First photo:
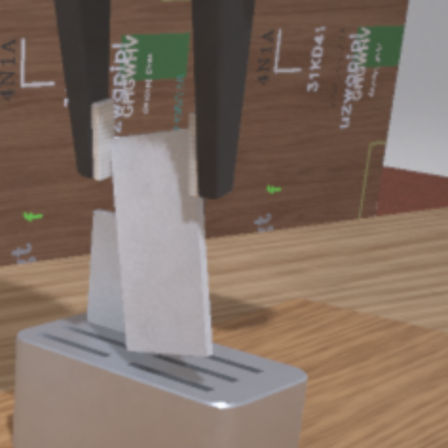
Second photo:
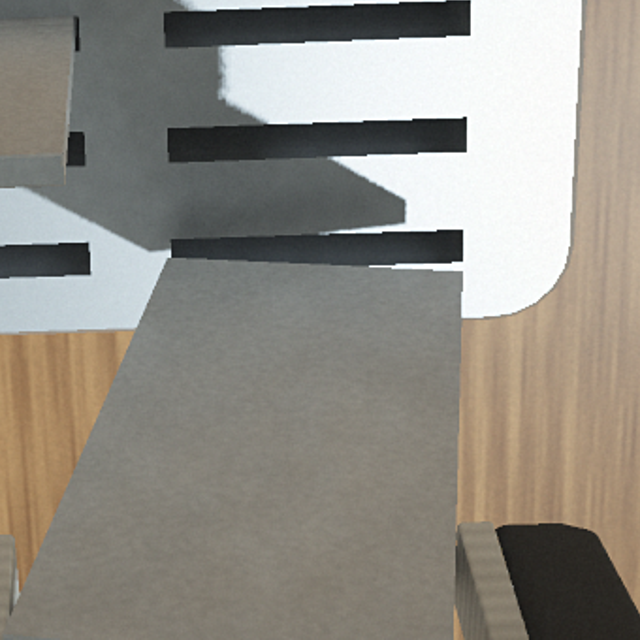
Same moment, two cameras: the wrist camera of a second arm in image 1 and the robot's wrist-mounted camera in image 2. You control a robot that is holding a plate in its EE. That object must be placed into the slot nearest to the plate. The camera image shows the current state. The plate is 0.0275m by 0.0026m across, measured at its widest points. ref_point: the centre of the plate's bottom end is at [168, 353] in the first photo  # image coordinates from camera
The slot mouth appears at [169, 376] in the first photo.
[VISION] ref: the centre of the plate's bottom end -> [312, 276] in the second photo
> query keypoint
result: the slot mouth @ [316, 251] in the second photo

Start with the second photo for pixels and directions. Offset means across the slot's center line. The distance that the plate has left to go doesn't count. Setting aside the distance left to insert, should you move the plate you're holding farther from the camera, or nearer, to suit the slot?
Farther

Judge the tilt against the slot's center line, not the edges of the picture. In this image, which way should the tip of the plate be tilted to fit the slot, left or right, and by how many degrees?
Left, 11 degrees

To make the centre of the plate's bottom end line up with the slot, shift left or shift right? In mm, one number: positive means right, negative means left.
1

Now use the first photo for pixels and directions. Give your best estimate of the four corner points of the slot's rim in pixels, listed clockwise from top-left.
[125, 364], [133, 361], [215, 389], [207, 392]

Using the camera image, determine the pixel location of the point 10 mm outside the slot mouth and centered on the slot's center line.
[172, 342]

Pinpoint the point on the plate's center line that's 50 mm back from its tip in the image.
[155, 173]

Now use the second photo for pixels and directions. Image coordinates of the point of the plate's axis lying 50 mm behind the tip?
[243, 574]

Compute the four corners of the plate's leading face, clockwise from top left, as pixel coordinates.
[167, 256], [463, 270], [462, 296], [168, 281]

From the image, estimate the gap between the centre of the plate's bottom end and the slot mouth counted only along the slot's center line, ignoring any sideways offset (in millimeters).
7 mm

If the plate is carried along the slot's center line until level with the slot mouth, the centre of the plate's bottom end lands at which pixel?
[304, 248]

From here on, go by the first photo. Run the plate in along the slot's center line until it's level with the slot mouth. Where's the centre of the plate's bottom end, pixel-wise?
[166, 375]
